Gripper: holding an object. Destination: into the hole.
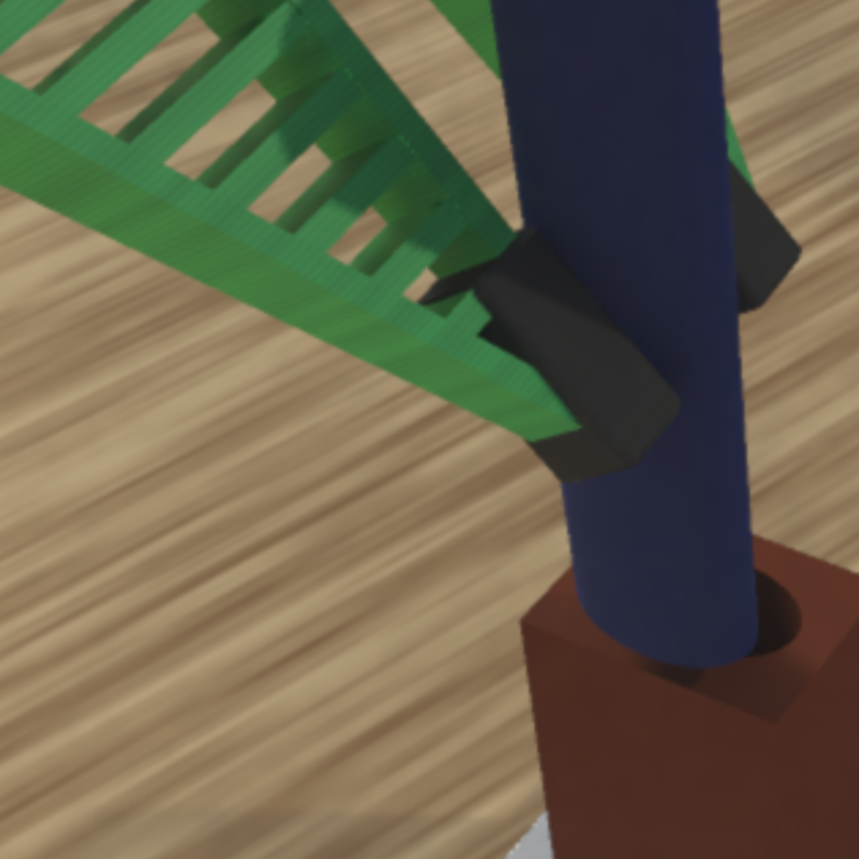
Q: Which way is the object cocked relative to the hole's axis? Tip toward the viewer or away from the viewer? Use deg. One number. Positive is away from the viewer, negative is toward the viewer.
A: 10

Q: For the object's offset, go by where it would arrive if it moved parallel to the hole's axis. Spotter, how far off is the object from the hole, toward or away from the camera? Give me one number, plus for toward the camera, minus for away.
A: +4.2 mm

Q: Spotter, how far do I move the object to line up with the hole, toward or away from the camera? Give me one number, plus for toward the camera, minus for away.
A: -4.2 mm

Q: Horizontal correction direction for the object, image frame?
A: right

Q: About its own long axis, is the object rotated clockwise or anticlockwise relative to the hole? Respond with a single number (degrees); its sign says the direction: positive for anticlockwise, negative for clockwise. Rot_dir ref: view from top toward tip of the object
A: 0

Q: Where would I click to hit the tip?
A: (666, 607)

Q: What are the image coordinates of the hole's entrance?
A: (703, 601)

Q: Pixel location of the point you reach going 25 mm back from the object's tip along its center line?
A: (644, 399)

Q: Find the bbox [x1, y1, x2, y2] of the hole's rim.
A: [607, 548, 801, 657]

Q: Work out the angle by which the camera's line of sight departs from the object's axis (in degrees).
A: 36

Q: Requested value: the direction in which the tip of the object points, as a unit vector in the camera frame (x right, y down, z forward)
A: [0.00, 0.71, 0.70]

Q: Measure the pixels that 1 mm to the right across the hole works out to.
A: 12.6

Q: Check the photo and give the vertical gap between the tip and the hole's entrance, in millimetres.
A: 3.8

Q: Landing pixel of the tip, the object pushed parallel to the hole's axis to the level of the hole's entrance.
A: (669, 643)
